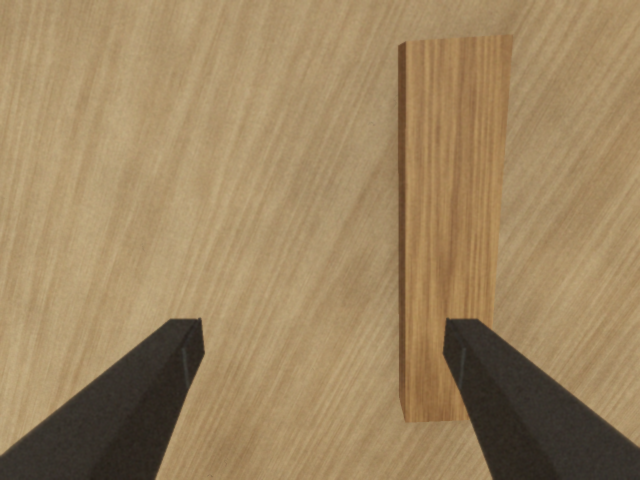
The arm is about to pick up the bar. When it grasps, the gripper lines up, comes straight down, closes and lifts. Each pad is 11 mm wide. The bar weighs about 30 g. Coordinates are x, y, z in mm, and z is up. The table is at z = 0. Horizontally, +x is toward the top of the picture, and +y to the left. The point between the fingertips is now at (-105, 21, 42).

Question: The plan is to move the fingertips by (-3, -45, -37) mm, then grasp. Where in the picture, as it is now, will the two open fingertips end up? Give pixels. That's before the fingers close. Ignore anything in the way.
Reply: (362, 287) and (547, 287)

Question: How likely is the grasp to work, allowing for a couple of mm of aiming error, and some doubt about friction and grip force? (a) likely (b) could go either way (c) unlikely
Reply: a
